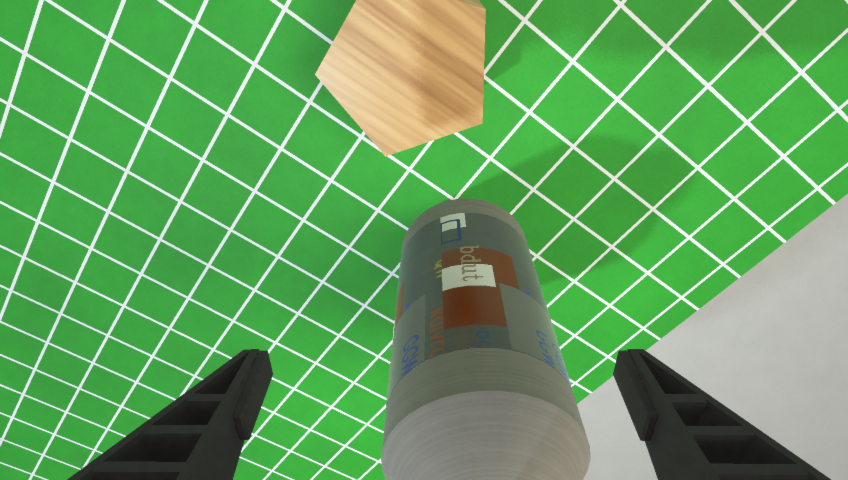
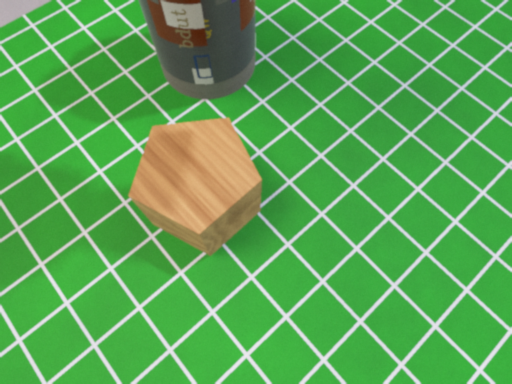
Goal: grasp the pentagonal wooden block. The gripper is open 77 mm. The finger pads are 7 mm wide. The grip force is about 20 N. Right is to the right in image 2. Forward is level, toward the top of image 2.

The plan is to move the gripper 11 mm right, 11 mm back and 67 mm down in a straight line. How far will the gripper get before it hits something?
All the way
